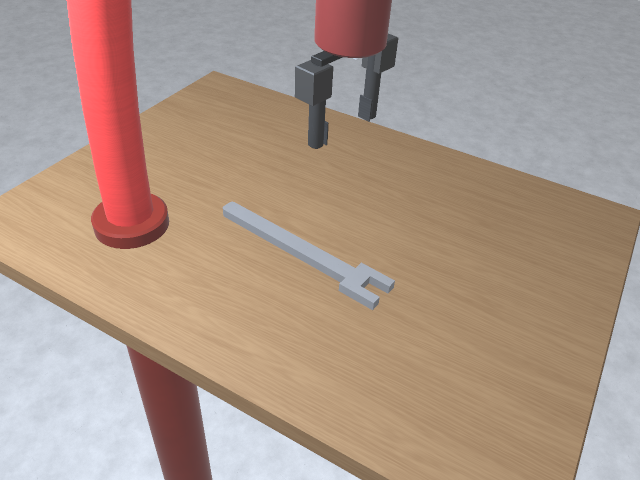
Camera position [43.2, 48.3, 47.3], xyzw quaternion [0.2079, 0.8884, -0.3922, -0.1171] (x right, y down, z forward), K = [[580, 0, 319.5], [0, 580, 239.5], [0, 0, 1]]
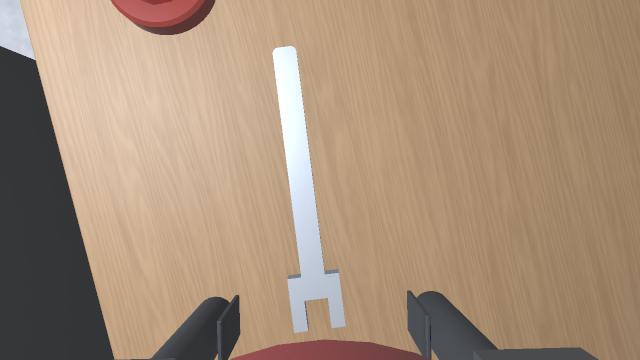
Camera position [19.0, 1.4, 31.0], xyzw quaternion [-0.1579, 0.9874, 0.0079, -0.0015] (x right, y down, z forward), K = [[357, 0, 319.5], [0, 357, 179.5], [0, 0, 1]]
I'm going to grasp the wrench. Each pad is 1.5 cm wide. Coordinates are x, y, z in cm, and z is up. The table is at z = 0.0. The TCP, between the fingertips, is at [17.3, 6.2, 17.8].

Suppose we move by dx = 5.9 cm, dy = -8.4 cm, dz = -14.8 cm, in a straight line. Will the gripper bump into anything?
No.

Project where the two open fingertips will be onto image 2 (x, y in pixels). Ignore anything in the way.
[244, 114] and [323, 112]

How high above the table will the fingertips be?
3.0 cm
